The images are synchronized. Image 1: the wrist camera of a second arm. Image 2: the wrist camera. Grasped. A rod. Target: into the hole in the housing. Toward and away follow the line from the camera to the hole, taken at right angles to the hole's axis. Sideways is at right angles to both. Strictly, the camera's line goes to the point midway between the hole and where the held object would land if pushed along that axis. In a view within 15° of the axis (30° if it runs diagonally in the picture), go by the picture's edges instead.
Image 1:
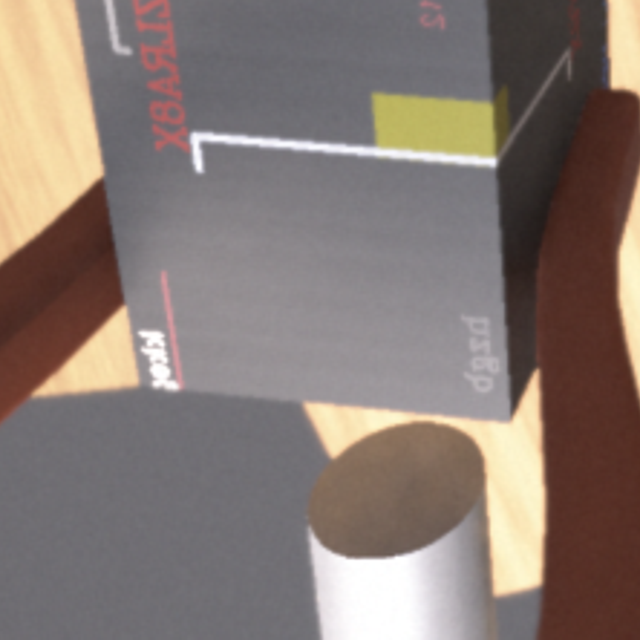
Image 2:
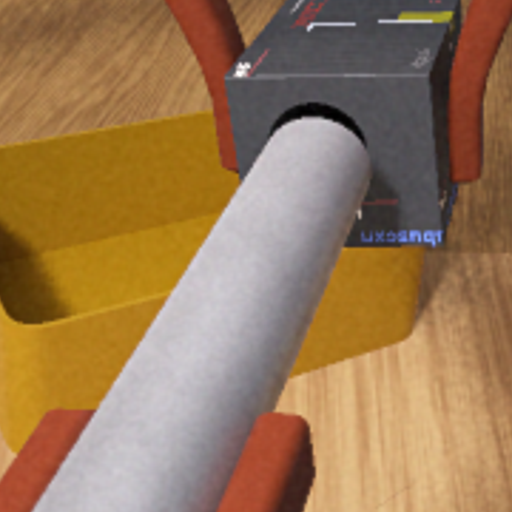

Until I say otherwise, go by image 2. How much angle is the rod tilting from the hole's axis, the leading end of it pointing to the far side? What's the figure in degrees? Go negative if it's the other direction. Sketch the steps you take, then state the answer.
If it were straight, the rod would be seen about 29° from end-on
It's seen about 29° from end-on
Its back end leans 29 - 29 = 0°
Answer: 0

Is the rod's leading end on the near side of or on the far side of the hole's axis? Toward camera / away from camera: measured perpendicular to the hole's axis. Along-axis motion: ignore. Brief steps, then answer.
Image 2: leading end at x=317, y=167, hole at x=317, y=148
Image 1: leading end at x=398, y=486, hole at x=363, y=301
Let g be the gap along the axis, d the offset away from image 2's camera, and s the offset to the right in image 2
s ≈ 1.6 mm
In image 2 it looks 2.9 mm out along the axis: 0.48 g + 0.88 d - 0.01 s = 2.9
In image 1 it looks 20.4 mm out along the axis: 0.8 g - 0.61 d - 0.02 s = 20.4
Solving: g = 19.8 mm, d = -7.5 mm
Answer: near side

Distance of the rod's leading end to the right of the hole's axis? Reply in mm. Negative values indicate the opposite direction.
1.6
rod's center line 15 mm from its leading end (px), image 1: x=408, y=587
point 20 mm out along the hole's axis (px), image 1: x=377, y=442
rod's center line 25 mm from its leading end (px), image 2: x=280, y=237
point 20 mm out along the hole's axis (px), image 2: x=292, y=196
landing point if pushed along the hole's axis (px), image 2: x=341, y=121
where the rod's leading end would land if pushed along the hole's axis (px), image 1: x=385, y=341
